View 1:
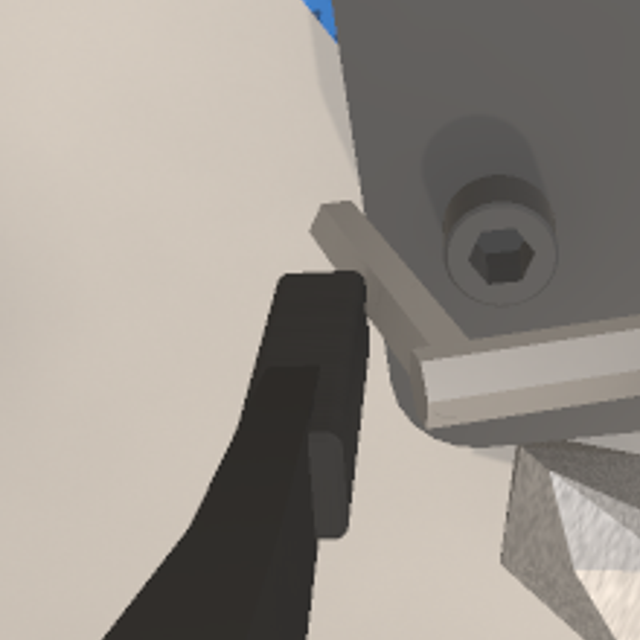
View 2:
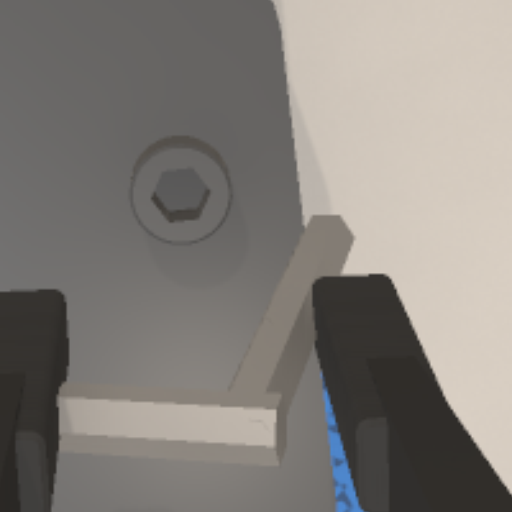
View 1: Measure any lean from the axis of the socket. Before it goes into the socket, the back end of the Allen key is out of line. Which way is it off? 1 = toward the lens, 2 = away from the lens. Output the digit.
1

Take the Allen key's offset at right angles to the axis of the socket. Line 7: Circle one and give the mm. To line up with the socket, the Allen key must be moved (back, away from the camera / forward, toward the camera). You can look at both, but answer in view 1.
Back, away from the camera, 4.0 mm

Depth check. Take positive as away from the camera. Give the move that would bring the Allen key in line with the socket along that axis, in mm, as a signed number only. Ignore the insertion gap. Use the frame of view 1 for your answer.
+4.0

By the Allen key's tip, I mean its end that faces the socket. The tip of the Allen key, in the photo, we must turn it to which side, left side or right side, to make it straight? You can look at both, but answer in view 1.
right

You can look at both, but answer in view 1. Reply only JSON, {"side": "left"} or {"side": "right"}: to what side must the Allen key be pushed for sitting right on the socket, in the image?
{"side": "right"}

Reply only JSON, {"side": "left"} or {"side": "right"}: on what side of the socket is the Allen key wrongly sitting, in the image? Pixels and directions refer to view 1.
{"side": "left"}
